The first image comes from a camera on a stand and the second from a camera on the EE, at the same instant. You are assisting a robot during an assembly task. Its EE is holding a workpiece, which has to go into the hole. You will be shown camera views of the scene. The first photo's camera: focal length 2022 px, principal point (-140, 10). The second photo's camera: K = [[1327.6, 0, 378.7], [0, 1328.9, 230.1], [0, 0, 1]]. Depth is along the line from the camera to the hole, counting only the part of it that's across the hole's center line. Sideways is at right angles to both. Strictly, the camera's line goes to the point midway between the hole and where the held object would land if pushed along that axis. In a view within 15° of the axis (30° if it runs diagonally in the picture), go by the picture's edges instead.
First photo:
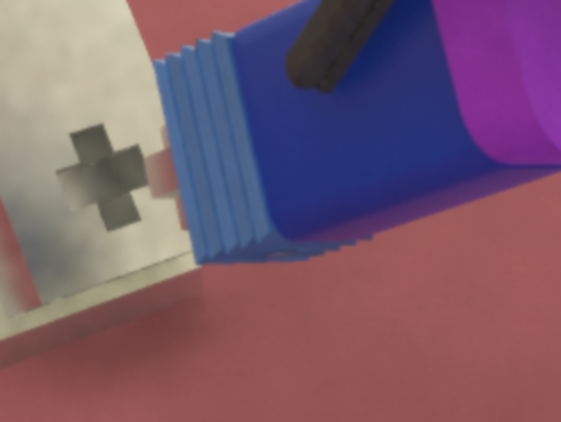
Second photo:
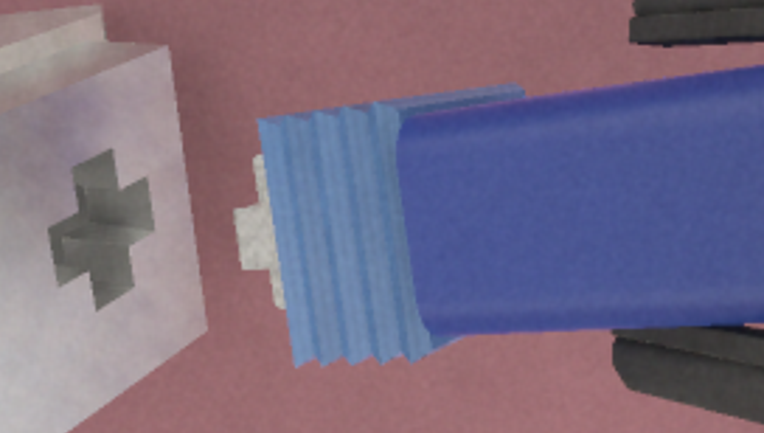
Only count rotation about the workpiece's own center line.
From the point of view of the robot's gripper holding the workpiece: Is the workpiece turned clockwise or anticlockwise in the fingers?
Anticlockwise
